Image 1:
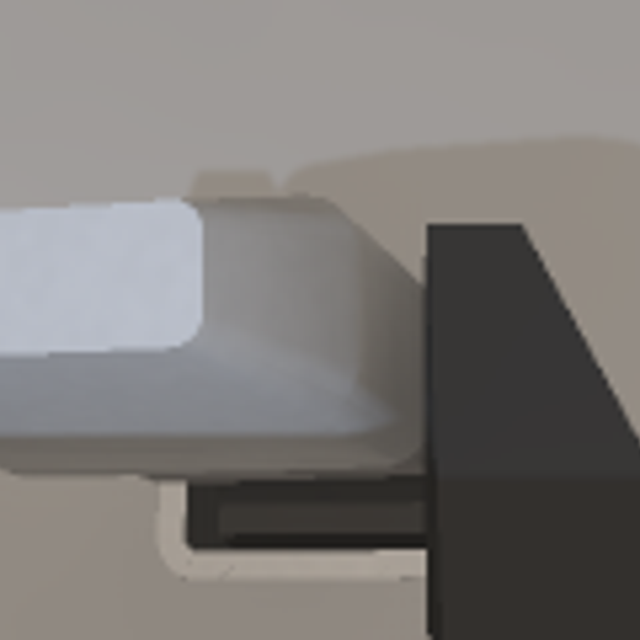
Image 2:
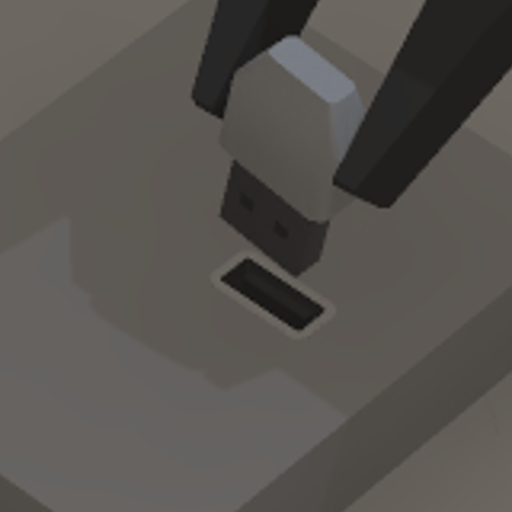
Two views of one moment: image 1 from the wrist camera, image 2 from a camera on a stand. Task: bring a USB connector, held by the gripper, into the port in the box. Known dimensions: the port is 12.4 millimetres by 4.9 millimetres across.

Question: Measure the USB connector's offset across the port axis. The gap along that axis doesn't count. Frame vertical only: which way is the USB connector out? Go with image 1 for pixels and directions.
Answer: Toward the top

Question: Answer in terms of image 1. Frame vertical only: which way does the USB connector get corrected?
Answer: Toward the bottom

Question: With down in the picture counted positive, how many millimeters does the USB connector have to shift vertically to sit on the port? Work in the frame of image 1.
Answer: 1.2 mm

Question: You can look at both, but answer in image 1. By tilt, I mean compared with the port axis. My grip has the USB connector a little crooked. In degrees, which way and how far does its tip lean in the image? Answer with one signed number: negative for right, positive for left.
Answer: -9°

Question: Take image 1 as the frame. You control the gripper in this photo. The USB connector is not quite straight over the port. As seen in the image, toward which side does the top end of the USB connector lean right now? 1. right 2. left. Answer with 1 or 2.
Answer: 2

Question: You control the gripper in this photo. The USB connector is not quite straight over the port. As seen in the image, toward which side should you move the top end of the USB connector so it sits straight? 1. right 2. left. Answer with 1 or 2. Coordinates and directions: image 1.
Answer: 1

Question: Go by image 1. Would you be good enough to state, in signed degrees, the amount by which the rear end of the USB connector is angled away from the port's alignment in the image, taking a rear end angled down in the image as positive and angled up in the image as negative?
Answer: +2°

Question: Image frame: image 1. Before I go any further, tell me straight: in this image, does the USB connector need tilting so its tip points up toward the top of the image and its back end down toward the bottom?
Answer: No
